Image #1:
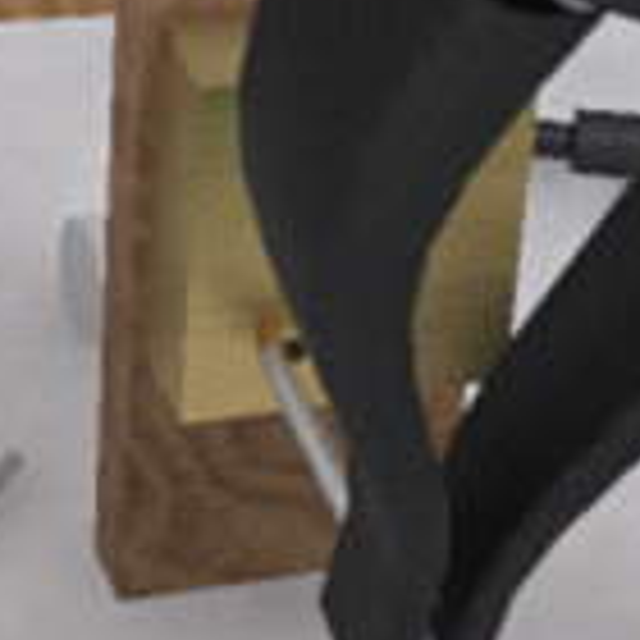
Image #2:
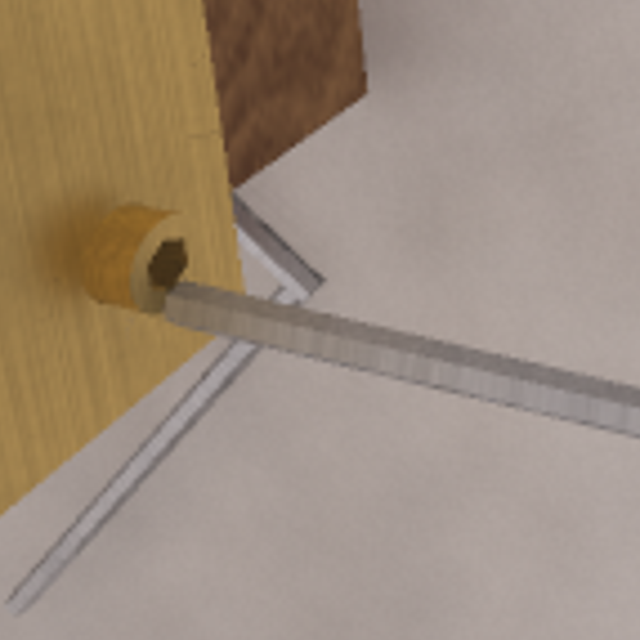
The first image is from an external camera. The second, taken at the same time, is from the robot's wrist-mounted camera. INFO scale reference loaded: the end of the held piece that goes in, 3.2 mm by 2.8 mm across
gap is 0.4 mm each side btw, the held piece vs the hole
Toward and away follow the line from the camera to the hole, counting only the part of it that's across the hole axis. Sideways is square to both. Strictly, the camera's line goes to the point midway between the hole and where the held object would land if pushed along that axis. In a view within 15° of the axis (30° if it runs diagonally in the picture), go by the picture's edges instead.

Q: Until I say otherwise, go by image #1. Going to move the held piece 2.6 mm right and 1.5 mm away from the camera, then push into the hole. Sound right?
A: No. Swing the held piece's tail end 3° right, pivoting on its tip. Turn it 22° counterclockwise, as seen from its tail end. Then make that move, and push it straight in.
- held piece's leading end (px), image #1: (270, 354)
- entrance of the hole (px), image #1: (294, 351)
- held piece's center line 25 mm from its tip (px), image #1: (335, 483)
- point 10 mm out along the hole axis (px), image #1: (322, 397)
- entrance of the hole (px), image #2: (168, 264)
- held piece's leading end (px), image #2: (176, 301)
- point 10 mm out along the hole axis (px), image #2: (291, 292)
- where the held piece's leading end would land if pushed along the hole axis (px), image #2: (173, 301)
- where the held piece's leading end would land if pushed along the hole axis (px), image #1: (269, 353)
